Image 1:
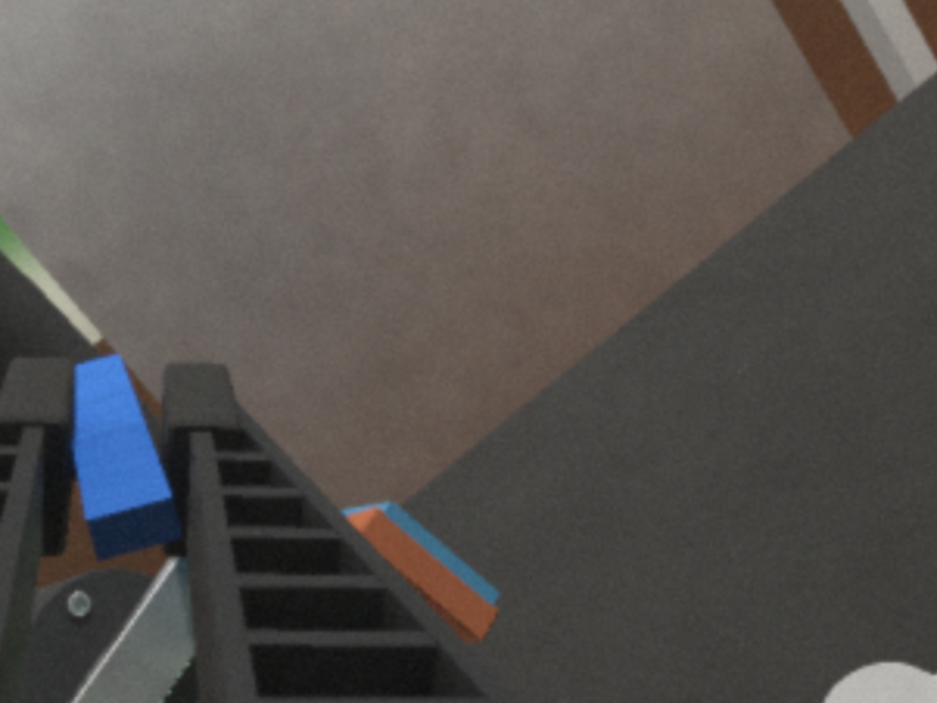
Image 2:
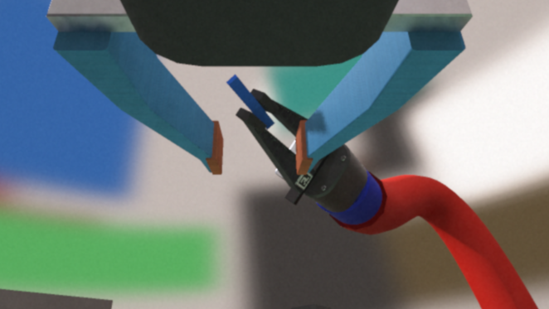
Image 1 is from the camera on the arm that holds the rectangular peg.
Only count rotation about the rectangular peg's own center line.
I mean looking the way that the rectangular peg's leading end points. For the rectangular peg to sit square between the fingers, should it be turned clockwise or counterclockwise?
Clockwise
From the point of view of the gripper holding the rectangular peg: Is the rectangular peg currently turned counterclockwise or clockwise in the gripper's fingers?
Counterclockwise
